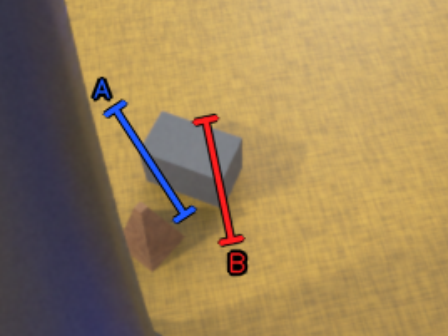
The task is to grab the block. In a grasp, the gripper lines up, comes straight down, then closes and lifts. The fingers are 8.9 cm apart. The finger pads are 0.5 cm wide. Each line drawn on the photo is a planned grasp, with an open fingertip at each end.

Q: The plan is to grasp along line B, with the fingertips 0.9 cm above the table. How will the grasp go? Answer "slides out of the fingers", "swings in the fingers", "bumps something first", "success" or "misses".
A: success
